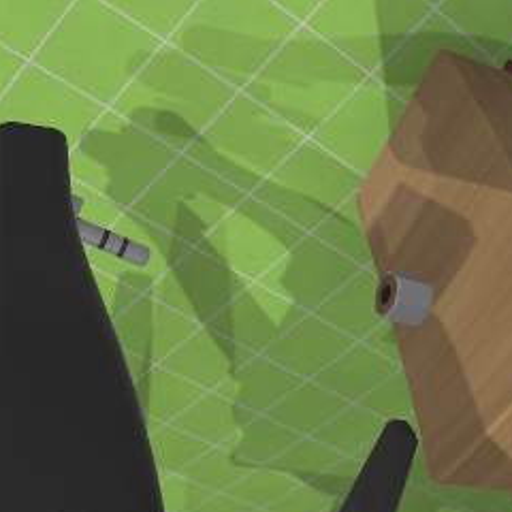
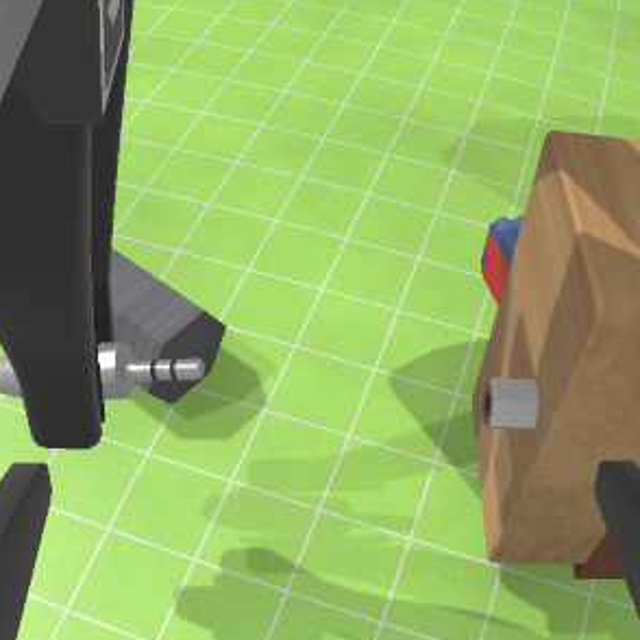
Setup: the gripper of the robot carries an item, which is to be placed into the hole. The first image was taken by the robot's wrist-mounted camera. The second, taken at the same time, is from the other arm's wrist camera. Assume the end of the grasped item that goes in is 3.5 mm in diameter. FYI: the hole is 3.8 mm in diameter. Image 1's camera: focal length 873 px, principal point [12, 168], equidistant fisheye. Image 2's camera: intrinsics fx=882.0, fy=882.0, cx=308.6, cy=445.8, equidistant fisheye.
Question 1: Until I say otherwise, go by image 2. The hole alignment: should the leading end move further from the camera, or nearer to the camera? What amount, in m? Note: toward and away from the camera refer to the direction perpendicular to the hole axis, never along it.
further, 0.0044 m

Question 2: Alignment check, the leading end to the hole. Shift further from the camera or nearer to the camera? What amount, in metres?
further, 0.0044 m

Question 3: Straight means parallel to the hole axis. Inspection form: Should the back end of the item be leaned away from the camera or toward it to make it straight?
The back end should be leaned 11° toward the camera.

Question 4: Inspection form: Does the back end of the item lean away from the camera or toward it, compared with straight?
The back end leans 11° away from the camera.

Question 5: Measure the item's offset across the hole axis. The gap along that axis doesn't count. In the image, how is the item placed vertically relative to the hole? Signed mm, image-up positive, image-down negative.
+4.4 mm

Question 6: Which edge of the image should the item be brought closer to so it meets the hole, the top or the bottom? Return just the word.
bottom

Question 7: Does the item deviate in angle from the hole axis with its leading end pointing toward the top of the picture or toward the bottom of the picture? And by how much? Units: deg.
up, 3 degrees

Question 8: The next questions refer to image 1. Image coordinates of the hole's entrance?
[385, 294]

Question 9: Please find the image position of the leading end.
[147, 258]

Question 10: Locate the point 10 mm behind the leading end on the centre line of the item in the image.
[93, 235]

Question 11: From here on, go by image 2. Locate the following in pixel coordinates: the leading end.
[202, 368]

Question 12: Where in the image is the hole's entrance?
[487, 403]

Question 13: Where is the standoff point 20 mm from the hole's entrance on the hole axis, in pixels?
[373, 399]

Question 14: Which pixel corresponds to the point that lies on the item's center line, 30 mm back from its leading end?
[41, 373]

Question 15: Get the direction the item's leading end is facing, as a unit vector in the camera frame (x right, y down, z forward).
[0.99, 0.00, -0.17]

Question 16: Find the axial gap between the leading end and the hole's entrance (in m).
0.0491 m

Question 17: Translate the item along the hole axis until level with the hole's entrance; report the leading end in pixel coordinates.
[494, 378]

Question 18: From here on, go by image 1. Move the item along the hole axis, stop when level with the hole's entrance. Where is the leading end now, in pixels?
[394, 315]

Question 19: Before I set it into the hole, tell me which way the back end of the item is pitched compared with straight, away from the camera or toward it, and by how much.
Away from the camera by 5°

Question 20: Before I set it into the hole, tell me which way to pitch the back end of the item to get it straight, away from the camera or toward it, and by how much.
Toward the camera by 5°

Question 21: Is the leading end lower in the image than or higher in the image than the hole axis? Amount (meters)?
lower, 0.0034 m

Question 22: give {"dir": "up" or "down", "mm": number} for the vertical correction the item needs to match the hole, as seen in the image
{"dir": "up", "mm": 3.4}
